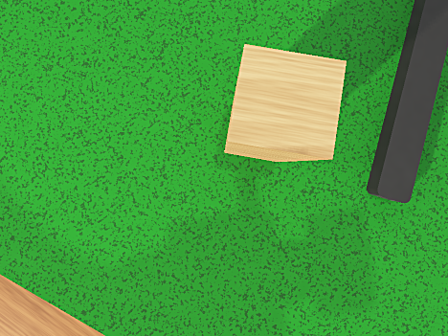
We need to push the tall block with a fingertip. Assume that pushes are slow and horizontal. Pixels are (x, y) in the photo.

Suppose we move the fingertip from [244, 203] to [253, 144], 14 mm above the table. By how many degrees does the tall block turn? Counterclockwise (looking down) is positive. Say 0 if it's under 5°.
0
